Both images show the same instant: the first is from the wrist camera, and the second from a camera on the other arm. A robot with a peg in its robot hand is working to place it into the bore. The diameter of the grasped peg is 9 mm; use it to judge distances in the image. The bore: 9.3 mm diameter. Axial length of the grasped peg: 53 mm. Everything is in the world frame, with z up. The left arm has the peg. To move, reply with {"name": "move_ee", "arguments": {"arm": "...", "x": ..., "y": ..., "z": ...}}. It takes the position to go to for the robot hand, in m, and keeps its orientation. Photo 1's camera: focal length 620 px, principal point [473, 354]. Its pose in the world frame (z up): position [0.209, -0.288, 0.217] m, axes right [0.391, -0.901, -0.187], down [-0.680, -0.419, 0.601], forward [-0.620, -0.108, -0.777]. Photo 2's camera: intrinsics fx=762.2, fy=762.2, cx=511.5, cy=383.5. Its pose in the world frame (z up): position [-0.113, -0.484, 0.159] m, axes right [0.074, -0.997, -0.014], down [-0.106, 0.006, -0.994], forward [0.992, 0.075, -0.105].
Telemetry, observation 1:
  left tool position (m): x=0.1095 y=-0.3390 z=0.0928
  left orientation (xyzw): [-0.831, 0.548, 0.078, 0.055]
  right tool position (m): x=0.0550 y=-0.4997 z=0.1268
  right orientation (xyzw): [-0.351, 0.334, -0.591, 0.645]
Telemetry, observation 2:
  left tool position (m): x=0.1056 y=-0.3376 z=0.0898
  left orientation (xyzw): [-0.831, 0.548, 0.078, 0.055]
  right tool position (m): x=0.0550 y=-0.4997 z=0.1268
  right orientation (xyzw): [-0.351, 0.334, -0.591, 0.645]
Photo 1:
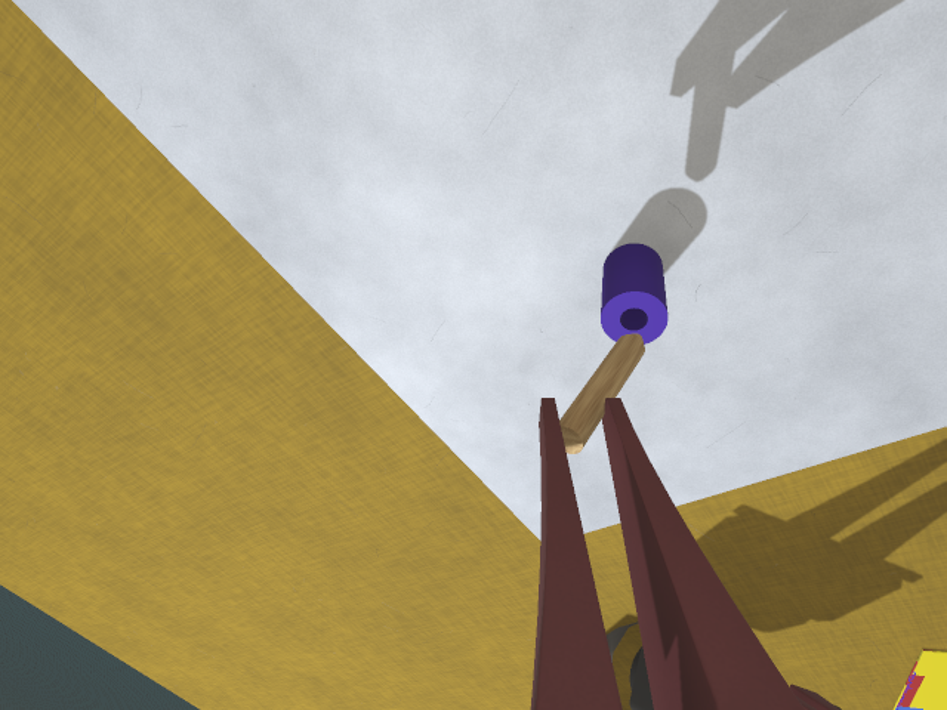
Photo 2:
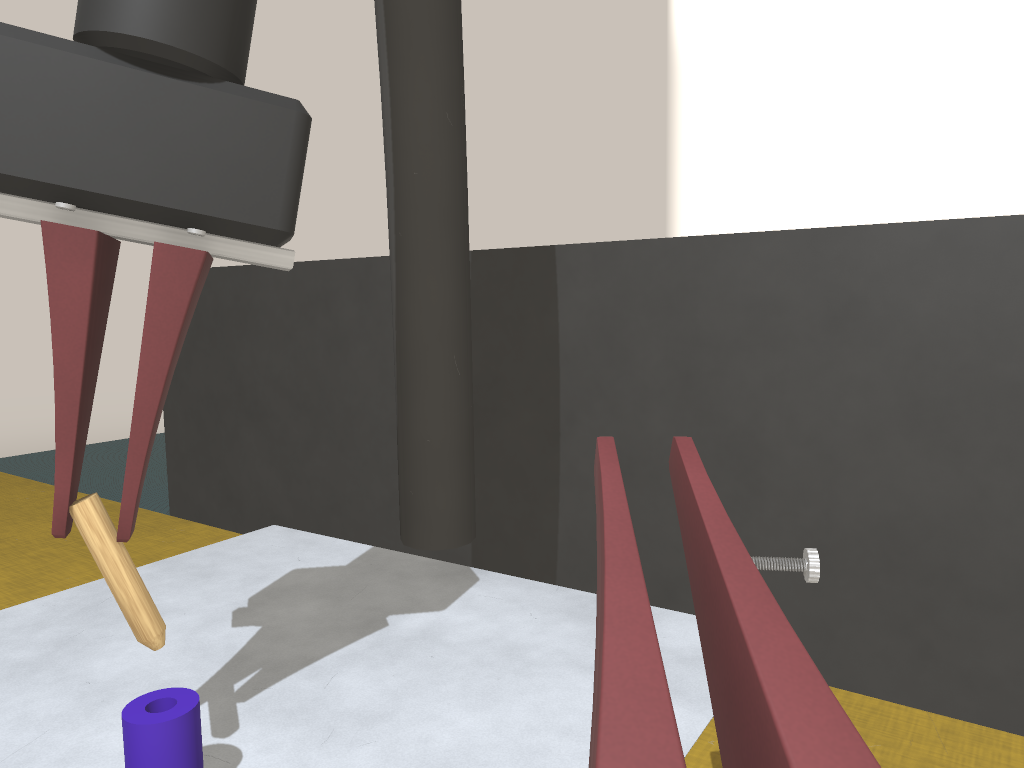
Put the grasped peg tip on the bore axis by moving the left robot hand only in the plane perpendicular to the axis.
{"name": "move_ee", "arguments": {"arm": "left", "x": 0.1017, "y": -0.3393, "z": 0.0898}}
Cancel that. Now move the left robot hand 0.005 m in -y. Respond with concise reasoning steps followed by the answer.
Now at x=0.1056 y=-0.3376 z=0.0898
Move by x=0.0000 y=-0.0050 z=0.0000
x: 0.1056 + 0.0000 = 0.1056
y: -0.3376 - 0.0050 = -0.3426
z: 0.0898 + 0.0000 = 0.0898
Answer: {"name": "move_ee", "arguments": {"arm": "left", "x": 0.1056, "y": -0.3426, "z": 0.0898}}
